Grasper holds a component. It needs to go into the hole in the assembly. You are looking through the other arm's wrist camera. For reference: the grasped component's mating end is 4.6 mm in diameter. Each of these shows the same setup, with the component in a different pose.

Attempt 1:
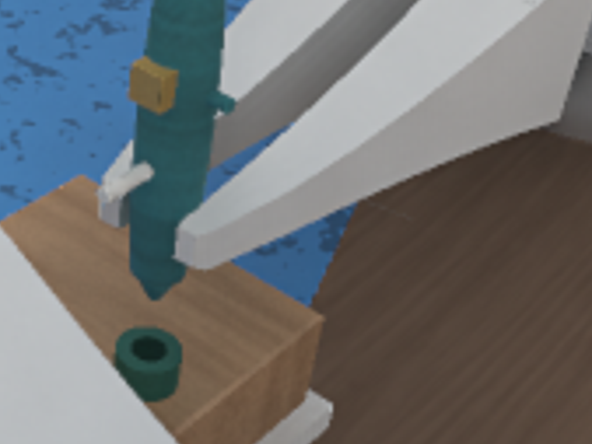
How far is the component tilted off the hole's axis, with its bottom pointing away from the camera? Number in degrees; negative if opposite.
0
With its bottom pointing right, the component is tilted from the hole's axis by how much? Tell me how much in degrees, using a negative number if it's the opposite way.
0
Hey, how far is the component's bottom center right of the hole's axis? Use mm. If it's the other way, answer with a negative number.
0
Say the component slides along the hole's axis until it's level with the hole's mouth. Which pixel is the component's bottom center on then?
(148, 349)
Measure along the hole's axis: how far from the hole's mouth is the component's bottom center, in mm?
10 mm

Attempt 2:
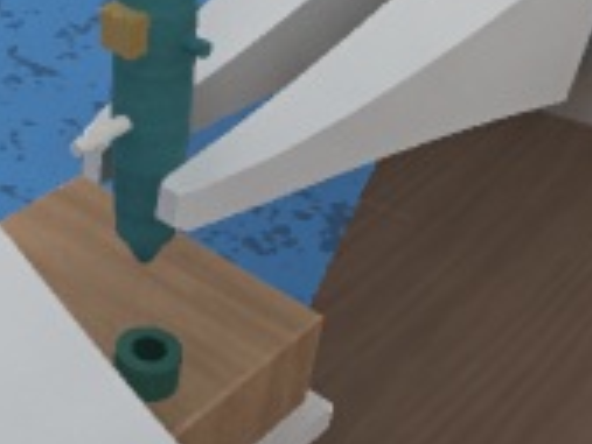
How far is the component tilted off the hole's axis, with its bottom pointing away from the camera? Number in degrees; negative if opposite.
0
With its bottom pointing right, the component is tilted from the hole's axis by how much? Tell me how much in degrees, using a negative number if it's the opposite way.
3
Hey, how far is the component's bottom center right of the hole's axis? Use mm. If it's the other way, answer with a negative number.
-2
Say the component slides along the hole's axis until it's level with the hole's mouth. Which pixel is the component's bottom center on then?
(132, 363)
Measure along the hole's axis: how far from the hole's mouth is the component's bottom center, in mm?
19 mm

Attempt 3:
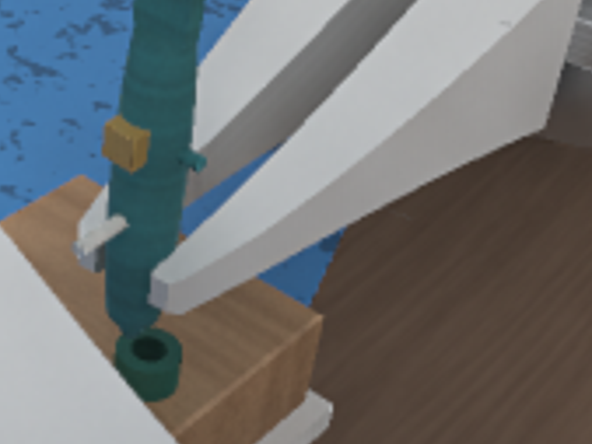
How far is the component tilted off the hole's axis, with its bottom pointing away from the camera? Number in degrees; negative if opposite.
2
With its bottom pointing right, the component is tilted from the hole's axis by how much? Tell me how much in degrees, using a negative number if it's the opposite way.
0
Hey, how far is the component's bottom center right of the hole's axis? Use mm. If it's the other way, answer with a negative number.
-3
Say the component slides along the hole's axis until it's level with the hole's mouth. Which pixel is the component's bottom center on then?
(128, 348)
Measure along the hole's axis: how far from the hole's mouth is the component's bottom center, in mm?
3 mm

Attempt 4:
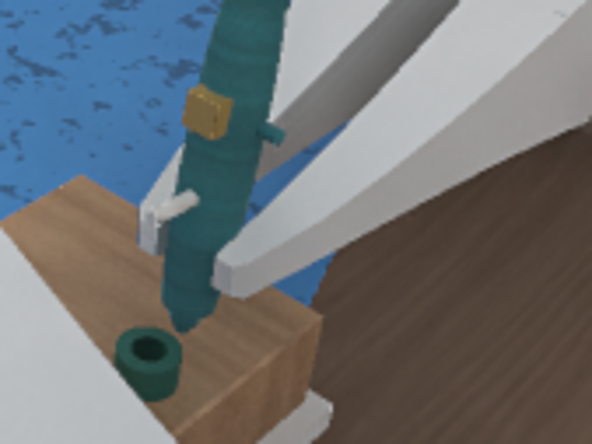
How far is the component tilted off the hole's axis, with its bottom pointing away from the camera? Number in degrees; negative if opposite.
-6
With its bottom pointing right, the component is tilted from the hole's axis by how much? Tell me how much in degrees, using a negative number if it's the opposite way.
-4
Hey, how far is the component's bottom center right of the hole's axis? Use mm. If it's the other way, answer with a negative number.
4
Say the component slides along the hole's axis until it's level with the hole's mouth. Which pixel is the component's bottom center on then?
(178, 354)
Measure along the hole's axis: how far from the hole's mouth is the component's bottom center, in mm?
5 mm
